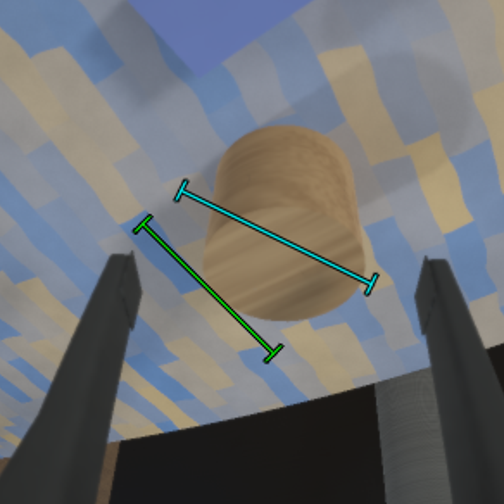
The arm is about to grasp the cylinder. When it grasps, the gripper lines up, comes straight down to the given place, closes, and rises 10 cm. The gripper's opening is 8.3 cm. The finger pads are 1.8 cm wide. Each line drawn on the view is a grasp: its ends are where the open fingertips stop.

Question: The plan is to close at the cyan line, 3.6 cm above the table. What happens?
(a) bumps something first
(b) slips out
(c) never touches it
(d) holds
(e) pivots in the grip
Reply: d
